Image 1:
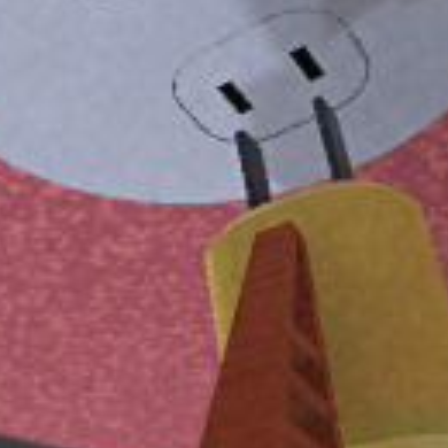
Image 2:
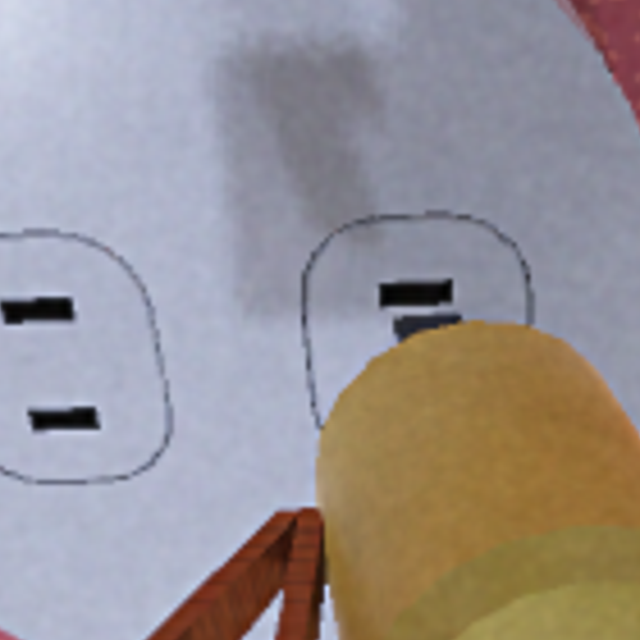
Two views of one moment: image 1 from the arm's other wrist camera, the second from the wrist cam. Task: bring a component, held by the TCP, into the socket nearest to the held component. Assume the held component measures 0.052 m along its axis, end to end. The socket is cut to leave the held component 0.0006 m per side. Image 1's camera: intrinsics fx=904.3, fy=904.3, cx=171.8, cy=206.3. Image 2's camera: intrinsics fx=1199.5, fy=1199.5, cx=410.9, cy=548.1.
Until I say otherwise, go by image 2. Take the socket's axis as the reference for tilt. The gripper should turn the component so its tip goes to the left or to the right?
So the tip goes to the right.
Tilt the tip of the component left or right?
Right
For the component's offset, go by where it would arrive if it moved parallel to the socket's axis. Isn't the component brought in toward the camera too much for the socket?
Yes
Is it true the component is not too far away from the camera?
Yes
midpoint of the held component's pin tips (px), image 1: (285, 122)
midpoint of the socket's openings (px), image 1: (270, 81)
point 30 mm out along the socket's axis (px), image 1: (292, 237)
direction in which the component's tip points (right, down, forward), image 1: [-0.13, -0.86, 0.50]
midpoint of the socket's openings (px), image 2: (418, 350)
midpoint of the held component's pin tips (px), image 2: (425, 380)
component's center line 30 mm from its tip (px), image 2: (493, 554)
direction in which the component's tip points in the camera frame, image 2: [-0.17, -0.56, 0.81]
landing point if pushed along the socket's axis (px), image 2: (424, 340)
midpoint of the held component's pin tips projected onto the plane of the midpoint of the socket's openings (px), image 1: (279, 80)
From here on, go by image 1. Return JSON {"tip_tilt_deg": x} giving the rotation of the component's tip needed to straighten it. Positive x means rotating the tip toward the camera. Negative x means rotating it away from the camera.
{"tip_tilt_deg": -8}
